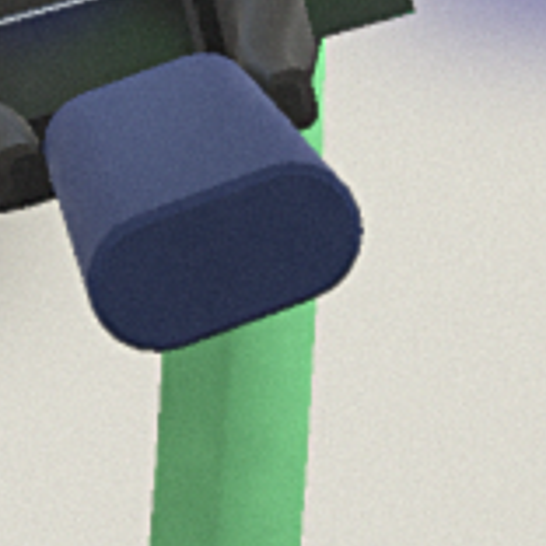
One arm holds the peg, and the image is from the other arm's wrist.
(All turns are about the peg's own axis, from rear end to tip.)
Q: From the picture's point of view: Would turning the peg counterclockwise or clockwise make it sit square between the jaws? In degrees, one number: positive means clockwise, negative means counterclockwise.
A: 5.0

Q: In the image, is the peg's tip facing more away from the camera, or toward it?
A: Toward

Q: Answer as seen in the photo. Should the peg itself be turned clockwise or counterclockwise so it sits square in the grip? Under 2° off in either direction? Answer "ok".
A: Clockwise
